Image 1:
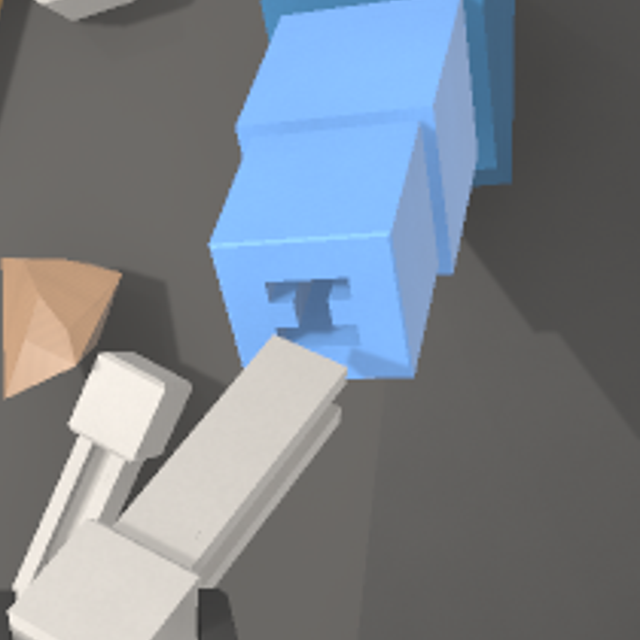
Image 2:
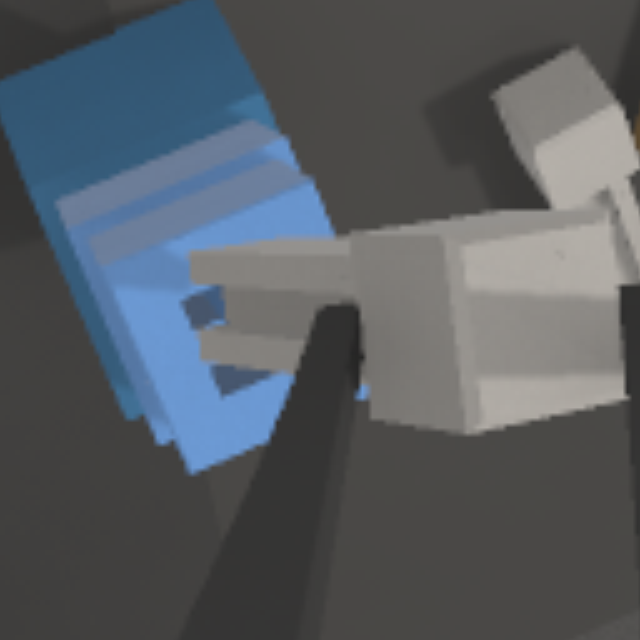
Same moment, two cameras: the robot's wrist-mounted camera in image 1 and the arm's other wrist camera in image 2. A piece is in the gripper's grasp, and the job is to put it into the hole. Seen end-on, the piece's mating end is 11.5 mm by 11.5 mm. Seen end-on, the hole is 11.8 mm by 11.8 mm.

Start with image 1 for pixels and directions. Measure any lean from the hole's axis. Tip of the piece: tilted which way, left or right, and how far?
18° to the right
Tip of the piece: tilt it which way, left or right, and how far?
18° to the left
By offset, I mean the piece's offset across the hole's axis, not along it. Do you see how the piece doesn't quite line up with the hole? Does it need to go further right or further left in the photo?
It needs to go further left.
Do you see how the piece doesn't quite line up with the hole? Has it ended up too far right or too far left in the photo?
It's ended up too far right.
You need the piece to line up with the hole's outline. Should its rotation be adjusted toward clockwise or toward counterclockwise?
It should be adjusted toward counterclockwise.
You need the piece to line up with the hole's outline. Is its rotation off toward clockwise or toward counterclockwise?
It's off toward clockwise.
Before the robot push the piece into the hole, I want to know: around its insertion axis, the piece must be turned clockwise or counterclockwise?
Counterclockwise
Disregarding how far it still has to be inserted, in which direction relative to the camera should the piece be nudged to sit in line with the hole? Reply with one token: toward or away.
toward
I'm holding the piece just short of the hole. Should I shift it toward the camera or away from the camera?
I should shift it toward the camera.
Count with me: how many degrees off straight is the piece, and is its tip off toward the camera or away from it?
6 degrees, toward the camera.
